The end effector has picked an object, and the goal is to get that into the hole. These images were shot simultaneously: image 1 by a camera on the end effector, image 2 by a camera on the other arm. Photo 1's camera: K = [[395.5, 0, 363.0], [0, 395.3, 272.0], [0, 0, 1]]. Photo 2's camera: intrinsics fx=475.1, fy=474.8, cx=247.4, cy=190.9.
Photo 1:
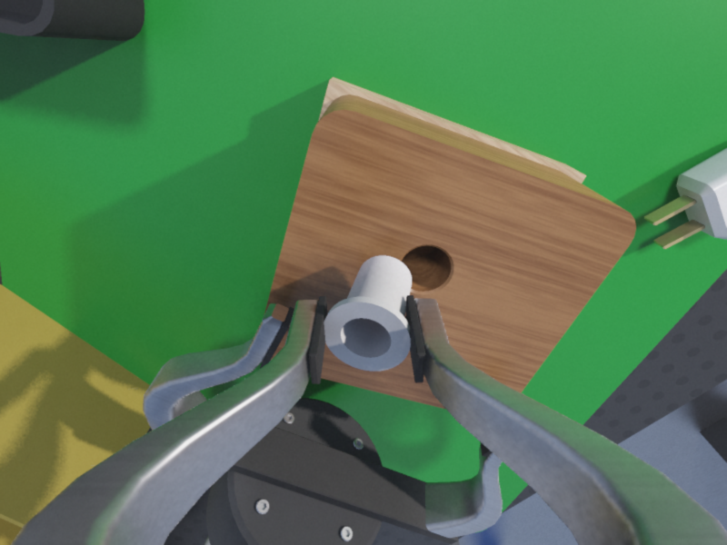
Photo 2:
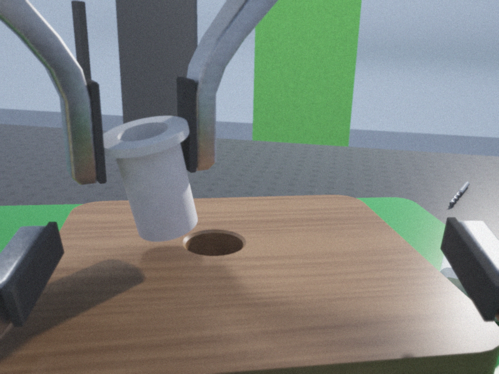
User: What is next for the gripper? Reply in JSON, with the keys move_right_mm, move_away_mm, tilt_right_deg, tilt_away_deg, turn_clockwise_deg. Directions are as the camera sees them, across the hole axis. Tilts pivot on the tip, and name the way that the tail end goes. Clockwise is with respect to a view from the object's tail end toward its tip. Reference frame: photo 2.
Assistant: {"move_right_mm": 11.6, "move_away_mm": 3.4, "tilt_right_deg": 11, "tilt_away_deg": 8, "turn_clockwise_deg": 0}

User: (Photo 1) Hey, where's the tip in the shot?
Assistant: (384, 279)

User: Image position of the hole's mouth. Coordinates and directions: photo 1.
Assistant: (425, 270)

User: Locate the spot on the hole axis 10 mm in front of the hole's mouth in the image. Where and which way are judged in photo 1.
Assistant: (430, 288)

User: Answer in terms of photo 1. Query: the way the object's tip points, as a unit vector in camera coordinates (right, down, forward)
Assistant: [0.22, -0.52, 0.82]

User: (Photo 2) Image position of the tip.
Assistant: (168, 224)

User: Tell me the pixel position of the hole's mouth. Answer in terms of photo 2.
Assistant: (214, 241)

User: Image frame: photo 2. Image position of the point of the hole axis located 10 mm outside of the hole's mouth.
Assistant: (214, 206)

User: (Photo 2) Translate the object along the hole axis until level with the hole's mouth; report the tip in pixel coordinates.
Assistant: (168, 248)

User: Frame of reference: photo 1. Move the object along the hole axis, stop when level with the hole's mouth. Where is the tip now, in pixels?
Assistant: (383, 267)
